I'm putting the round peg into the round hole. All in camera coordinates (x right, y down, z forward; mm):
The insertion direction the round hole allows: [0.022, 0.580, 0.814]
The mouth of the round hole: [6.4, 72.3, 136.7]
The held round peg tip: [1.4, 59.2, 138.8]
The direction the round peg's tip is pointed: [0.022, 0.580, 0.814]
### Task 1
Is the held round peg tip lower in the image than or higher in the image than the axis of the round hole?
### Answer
Higher
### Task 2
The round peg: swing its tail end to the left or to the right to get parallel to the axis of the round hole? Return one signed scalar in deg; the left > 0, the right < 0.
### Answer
0.0
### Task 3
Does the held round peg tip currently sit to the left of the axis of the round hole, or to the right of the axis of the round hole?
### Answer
Left
